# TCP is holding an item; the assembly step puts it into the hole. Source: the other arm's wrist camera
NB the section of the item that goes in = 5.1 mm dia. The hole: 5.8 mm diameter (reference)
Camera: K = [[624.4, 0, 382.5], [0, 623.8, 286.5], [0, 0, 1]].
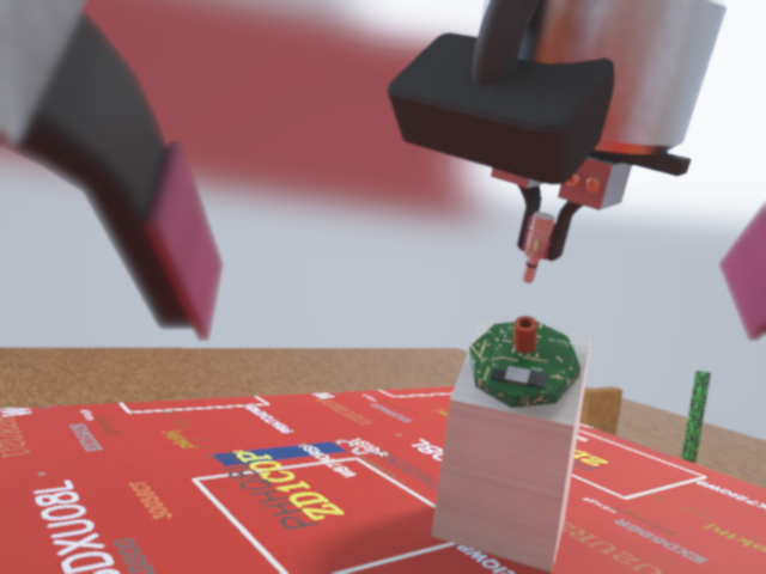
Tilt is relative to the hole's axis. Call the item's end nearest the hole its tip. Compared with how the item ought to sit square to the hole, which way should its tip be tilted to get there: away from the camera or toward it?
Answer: Toward it

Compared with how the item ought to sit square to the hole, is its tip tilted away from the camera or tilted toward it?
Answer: Away from the camera

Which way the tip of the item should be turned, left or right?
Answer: It should be turned to the right.
